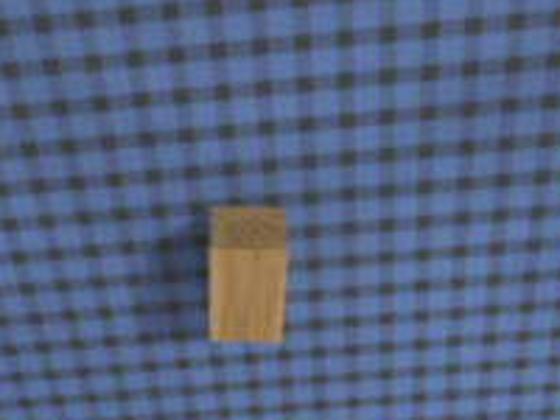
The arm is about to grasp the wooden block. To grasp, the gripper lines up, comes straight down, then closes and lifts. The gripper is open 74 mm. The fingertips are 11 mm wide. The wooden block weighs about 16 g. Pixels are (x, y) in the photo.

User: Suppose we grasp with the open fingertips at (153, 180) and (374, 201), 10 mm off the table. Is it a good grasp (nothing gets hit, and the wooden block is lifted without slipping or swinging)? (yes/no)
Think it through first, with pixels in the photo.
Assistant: Way in: clear.
Between the pads: nothing. They close 5 mm to the side of it.
Answer: no
